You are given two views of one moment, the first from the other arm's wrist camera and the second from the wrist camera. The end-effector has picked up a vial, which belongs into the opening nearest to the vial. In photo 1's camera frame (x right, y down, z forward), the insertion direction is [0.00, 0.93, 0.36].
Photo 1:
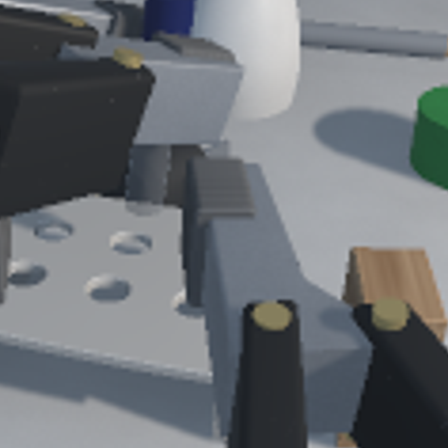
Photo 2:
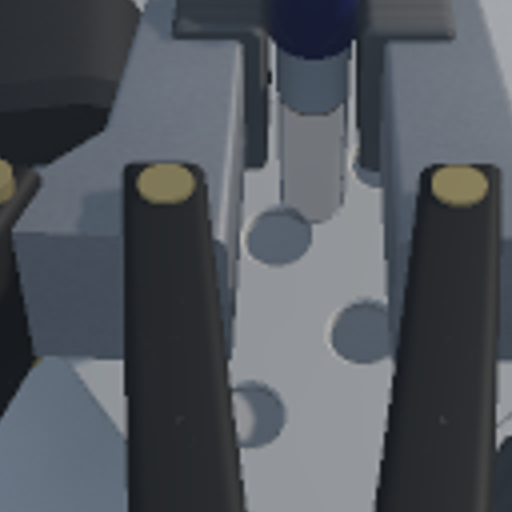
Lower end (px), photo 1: [143, 207]
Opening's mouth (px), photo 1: [131, 242]
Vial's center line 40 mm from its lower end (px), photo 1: [166, 32]
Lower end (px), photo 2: [312, 199]
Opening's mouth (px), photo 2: [276, 235]
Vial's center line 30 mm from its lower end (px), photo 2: [313, 52]
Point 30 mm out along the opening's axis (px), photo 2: [252, 116]
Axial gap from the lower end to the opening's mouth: 13 mm
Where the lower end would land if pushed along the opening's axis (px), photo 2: [319, 244]
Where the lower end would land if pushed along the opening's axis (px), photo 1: [141, 256]
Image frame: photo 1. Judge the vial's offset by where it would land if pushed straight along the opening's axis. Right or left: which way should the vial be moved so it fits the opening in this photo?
left
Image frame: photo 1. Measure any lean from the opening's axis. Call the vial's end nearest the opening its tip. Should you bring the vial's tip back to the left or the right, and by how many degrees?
The right, 4.9°
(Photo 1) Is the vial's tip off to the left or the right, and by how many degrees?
The left, 4.9°
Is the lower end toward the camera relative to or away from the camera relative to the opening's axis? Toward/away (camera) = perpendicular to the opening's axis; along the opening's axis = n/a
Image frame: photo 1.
Toward
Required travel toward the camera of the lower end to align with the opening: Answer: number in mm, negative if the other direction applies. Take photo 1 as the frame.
-5
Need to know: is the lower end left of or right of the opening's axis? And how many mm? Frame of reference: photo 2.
Right, 5 mm
